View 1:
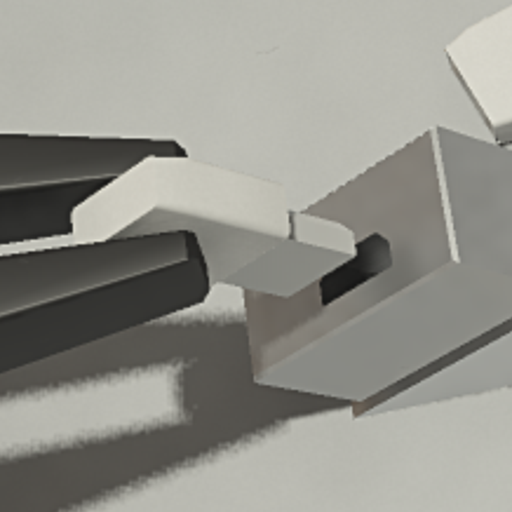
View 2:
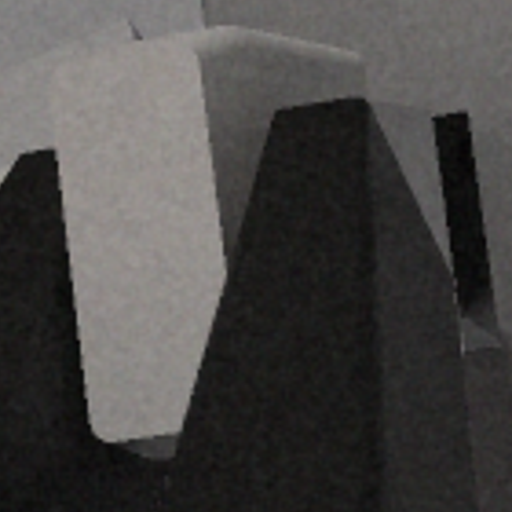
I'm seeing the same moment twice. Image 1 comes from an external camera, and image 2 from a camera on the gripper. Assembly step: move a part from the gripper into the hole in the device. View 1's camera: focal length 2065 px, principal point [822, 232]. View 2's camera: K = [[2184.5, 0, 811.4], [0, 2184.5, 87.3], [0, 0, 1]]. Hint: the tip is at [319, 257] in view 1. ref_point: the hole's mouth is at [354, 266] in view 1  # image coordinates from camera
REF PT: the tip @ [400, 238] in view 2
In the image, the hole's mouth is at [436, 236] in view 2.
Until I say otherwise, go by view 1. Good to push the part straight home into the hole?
Yes. It's lined up and straight, so slide it straight in.
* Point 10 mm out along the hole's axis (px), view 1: [309, 255]
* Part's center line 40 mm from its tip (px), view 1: [121, 209]
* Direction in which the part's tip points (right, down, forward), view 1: [0.59, 0.20, 0.78]
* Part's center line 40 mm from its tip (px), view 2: [156, 242]
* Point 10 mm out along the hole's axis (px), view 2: [391, 236]
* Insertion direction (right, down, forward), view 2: [0.16, 0.06, 0.99]
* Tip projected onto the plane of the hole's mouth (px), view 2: [434, 237]
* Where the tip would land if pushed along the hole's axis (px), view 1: [353, 266]
